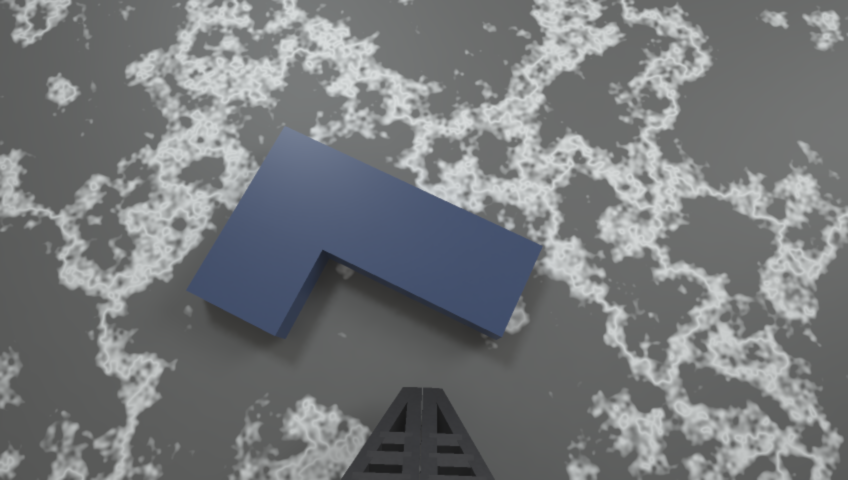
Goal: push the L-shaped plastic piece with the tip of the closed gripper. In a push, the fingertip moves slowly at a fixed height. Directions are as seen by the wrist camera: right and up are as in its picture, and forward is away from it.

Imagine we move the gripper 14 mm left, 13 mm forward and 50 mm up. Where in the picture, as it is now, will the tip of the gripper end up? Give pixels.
(370, 201)

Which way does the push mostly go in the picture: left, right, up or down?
up

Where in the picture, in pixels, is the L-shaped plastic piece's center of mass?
(358, 241)

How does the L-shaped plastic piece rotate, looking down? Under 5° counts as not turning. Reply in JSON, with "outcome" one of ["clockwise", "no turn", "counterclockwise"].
{"outcome": "counterclockwise"}
